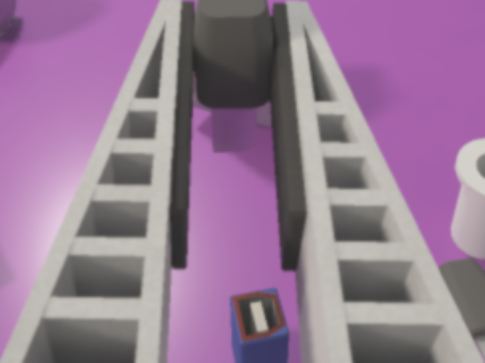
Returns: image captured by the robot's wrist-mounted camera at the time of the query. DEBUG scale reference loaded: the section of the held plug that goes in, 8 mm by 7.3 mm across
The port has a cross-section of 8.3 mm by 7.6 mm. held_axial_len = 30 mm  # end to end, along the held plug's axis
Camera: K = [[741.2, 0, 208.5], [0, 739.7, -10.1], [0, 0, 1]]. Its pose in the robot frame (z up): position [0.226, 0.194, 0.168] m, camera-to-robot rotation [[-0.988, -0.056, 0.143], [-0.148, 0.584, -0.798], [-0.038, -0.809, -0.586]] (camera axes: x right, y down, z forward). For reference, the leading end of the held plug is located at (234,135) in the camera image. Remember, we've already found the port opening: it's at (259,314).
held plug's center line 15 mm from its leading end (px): (233,71)
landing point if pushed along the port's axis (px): (238,307)
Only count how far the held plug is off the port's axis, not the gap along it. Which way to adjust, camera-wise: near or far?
Near.
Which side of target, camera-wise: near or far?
Far.
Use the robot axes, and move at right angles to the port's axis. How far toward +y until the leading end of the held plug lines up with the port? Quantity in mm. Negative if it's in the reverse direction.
1.0
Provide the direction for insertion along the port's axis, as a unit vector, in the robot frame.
[0.00, 0.00, -1.00]
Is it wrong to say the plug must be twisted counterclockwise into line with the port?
No
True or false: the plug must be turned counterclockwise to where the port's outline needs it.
True
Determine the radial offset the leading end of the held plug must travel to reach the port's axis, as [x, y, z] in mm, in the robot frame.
[-4.4, 1.0, 0.0]
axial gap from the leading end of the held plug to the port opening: 53.0 mm
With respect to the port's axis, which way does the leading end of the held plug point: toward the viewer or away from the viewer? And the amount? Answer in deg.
1° away
